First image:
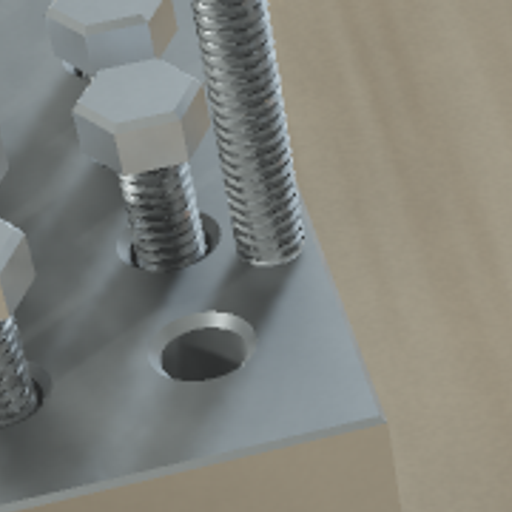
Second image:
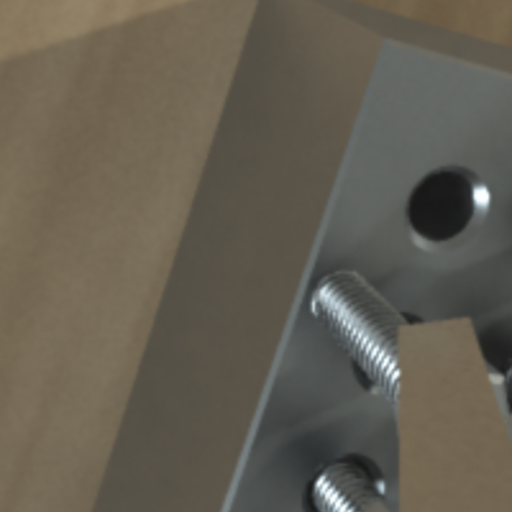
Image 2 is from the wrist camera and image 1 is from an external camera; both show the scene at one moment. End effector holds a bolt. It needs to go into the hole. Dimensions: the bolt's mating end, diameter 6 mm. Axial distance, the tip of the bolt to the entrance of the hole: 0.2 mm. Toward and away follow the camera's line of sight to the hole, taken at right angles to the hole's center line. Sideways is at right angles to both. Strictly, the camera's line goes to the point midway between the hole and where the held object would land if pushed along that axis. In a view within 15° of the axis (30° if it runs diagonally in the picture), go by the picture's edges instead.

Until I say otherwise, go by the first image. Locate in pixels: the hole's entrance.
x=202, y=346
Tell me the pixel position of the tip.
x=270, y=247
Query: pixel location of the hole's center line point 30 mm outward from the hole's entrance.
x=132, y=22
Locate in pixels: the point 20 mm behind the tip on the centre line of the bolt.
x=235, y=36
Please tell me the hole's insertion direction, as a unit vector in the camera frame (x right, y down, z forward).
[0.06, 0.69, 0.72]
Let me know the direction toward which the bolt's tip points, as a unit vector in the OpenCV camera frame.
[0.05, 0.71, 0.70]
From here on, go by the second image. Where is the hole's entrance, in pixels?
x=446, y=209
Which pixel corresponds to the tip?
x=339, y=297
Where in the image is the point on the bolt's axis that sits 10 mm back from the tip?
x=381, y=341
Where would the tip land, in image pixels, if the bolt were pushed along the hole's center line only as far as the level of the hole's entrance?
x=338, y=296
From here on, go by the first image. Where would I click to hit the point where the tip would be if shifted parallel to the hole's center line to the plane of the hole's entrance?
x=271, y=249
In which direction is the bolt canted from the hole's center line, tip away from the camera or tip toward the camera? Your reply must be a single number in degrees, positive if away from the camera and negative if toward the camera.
-2
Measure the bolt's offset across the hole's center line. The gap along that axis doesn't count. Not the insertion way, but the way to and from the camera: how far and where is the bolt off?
11 mm too far from the camera
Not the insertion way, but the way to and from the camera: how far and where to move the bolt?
11 mm closer to the camera
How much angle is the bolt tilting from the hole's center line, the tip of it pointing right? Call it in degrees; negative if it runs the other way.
-1
